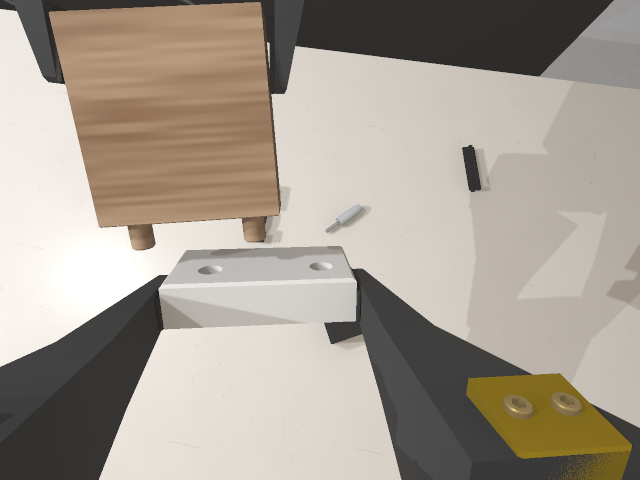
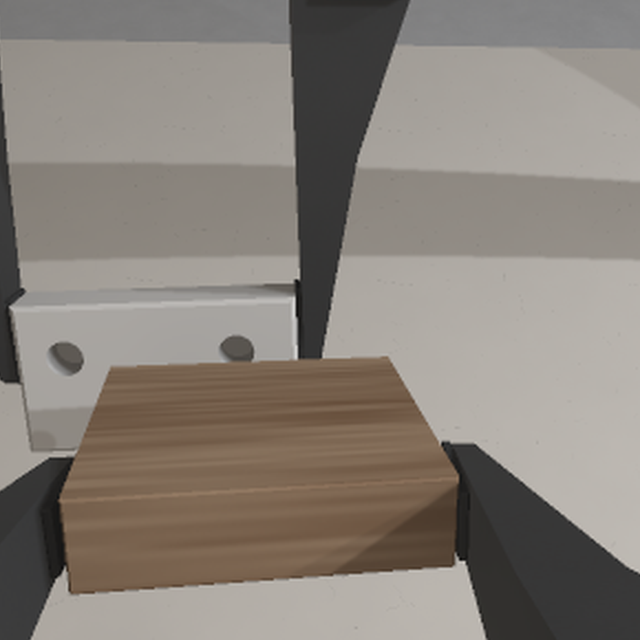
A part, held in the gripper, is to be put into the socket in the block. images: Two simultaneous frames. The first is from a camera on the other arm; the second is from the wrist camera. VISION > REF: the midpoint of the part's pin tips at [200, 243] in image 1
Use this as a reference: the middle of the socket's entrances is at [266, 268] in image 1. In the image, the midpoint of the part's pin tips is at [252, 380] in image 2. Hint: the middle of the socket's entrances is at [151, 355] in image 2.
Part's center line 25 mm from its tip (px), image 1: [189, 174]
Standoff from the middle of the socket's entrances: 8.6 mm
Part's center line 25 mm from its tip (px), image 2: [256, 419]
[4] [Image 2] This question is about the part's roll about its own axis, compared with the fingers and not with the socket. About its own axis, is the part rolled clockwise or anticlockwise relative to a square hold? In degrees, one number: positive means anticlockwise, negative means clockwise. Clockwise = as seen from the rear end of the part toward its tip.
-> -1
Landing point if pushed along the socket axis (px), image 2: [253, 368]
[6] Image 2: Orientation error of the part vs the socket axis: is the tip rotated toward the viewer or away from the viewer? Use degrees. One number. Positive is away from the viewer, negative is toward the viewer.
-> 1
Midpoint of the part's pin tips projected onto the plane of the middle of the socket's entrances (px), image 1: [202, 265]
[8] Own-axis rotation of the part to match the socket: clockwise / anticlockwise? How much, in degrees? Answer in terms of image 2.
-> 1 deg anticlockwise
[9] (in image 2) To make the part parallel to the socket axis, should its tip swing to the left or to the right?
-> Right
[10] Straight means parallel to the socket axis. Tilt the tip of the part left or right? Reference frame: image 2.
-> Right
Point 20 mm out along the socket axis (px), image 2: [139, 383]
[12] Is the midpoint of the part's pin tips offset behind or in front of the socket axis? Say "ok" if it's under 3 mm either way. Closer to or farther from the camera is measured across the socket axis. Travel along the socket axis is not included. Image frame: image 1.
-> Behind
